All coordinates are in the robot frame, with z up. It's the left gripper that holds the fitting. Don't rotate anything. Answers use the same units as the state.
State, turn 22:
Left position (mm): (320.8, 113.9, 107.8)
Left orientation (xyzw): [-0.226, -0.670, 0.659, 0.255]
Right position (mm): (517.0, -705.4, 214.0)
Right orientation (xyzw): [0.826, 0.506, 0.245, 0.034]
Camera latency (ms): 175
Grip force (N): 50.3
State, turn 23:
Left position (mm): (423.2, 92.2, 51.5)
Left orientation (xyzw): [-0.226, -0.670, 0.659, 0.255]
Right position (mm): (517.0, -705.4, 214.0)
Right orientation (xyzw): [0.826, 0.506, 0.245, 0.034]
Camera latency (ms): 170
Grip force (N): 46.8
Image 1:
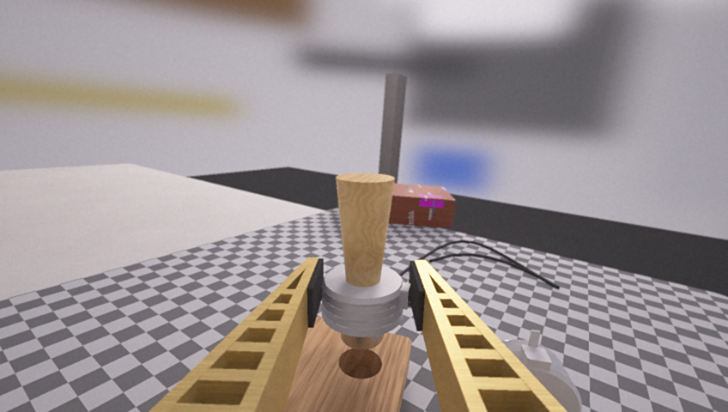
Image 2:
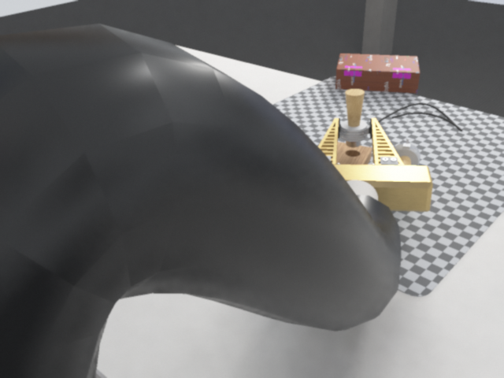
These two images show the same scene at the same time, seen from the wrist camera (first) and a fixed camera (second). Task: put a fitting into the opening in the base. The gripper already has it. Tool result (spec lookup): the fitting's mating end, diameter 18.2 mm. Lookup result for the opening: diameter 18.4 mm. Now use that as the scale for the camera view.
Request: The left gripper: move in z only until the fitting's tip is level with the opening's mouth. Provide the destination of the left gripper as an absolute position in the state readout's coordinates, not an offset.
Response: (423.2, 92.2, 40.4)
